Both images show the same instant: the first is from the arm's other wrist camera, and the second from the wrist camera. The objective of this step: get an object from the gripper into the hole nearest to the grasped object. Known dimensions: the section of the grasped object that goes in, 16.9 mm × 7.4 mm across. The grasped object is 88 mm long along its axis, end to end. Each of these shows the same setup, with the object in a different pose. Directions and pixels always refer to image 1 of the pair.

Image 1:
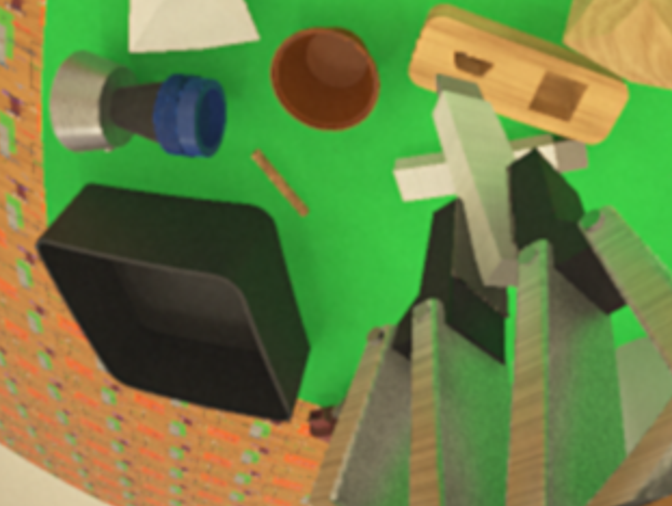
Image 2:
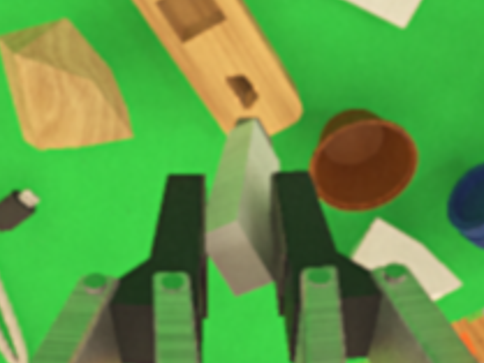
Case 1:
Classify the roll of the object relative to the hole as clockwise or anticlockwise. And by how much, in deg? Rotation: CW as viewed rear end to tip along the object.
1.3° clockwise
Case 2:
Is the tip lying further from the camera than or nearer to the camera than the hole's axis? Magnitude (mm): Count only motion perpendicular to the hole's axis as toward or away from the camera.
1.7 mm nearer
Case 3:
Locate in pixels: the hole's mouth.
(471, 66)

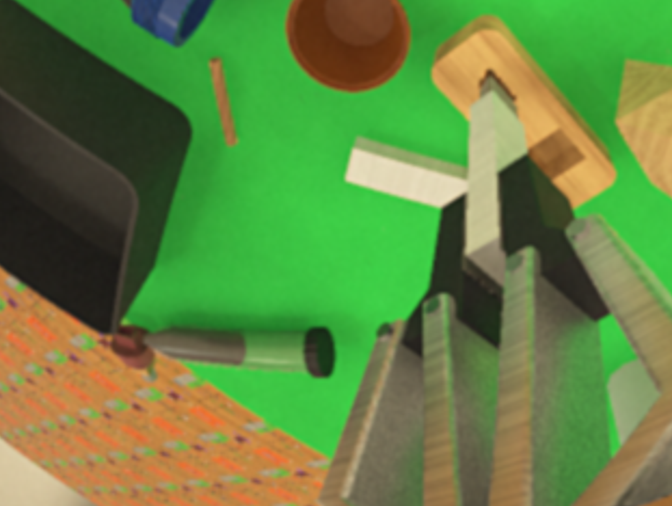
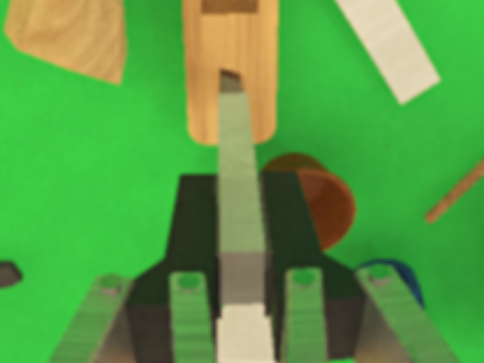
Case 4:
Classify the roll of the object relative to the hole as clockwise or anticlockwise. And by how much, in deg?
0.0°
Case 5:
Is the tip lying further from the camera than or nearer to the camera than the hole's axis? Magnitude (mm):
0.0 mm
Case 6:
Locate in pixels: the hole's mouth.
(495, 90)

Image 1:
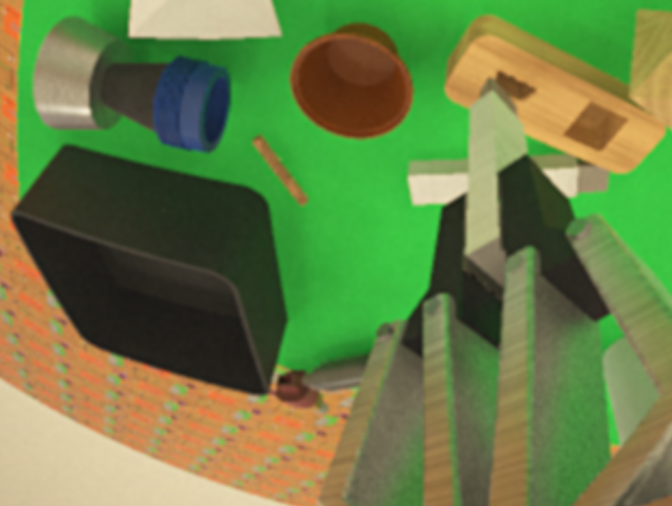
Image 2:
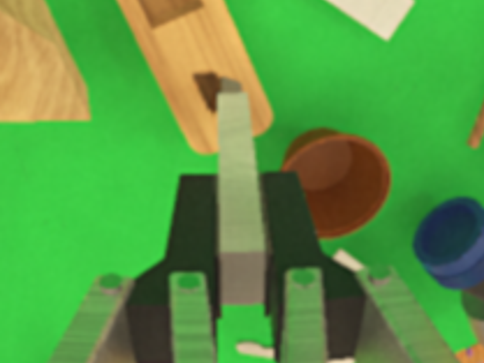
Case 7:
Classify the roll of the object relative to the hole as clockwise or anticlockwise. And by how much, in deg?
21.6° clockwise
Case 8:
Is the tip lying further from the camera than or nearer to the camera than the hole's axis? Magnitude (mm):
2.1 mm further
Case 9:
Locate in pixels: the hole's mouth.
(513, 88)

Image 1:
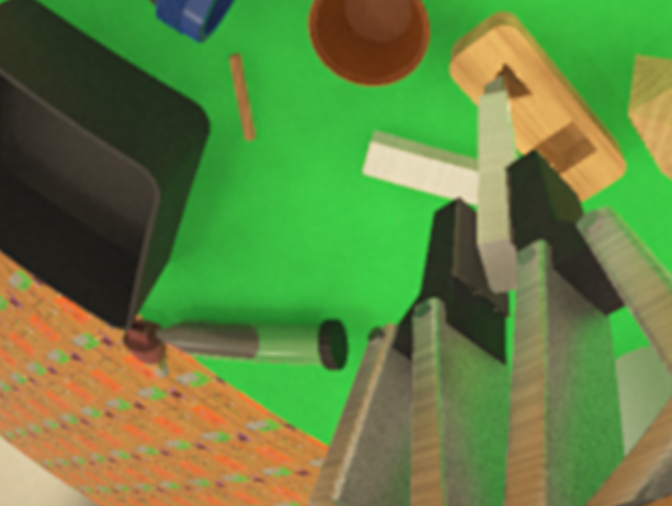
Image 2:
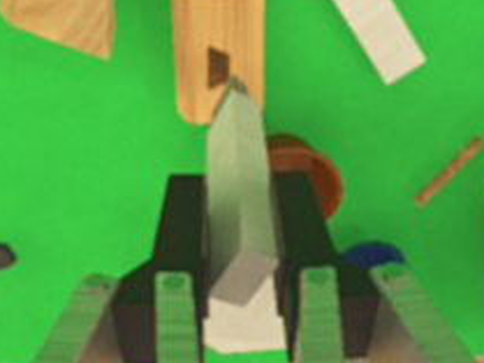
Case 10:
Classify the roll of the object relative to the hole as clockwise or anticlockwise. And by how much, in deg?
27.5° clockwise
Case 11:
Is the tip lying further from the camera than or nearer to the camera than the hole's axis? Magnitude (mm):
1.8 mm nearer
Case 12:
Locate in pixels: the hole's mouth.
(511, 84)

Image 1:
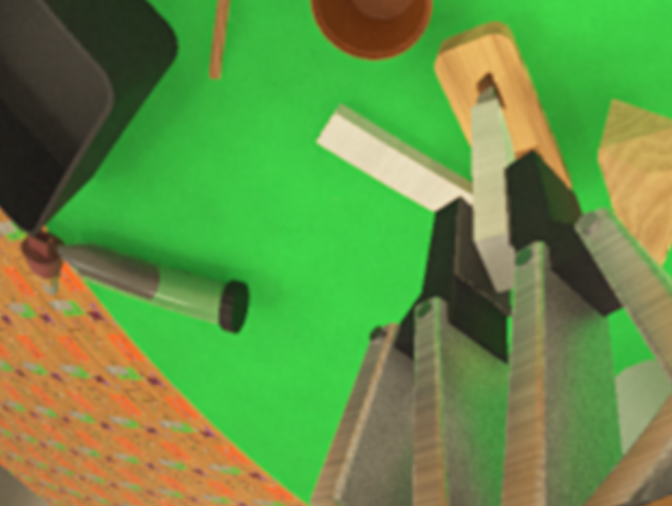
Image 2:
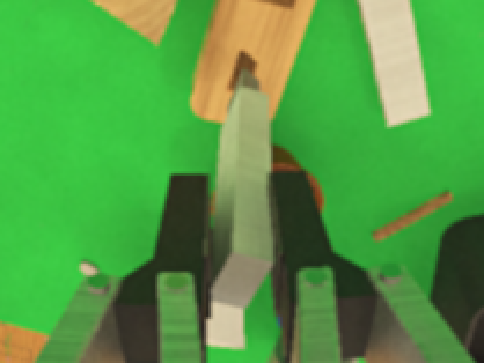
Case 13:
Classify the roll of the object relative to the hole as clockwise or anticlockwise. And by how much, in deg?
4.3° clockwise
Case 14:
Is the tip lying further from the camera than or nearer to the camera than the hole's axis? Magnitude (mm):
0.0 mm
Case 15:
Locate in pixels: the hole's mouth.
(490, 93)
